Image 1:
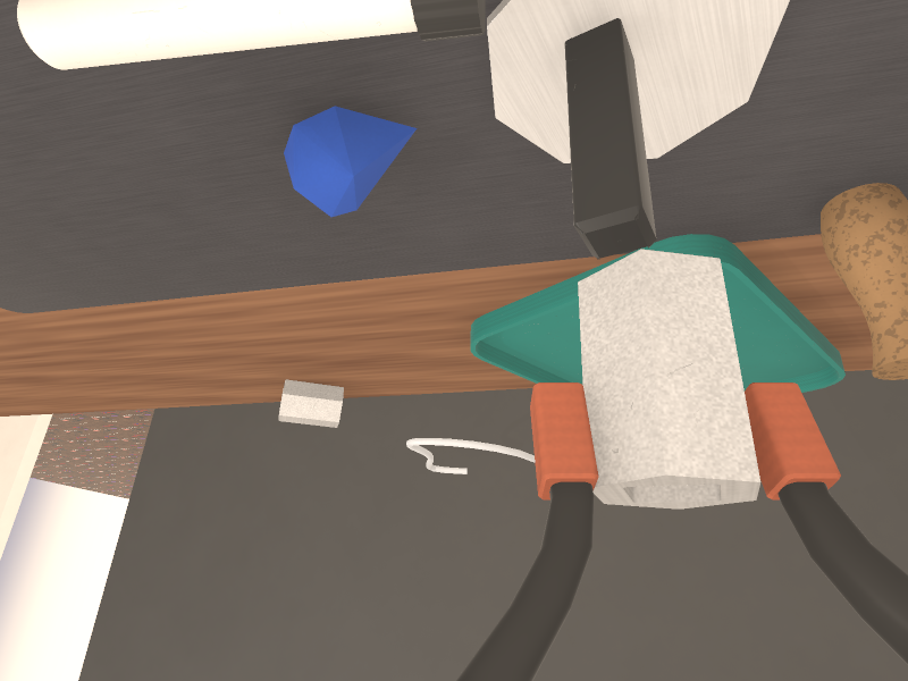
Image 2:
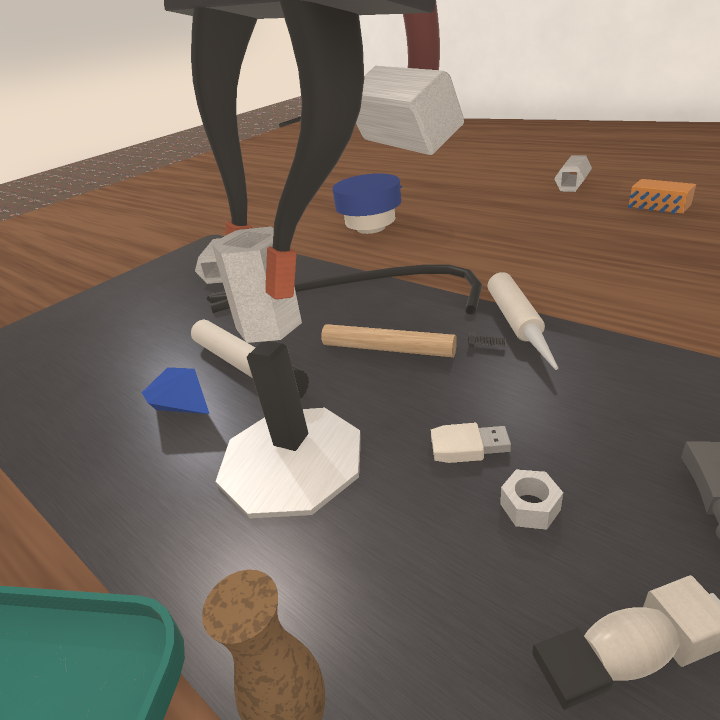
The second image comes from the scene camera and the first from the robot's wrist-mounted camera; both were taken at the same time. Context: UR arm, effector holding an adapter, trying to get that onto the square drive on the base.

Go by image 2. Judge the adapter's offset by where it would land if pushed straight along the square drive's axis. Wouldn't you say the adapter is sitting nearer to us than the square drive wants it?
Yes

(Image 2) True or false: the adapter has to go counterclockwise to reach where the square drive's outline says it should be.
True.

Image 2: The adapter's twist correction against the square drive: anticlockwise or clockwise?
The twist correction is anticlockwise.

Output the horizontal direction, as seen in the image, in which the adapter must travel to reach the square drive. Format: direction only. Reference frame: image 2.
left

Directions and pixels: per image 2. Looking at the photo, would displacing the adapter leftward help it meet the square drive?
Yes
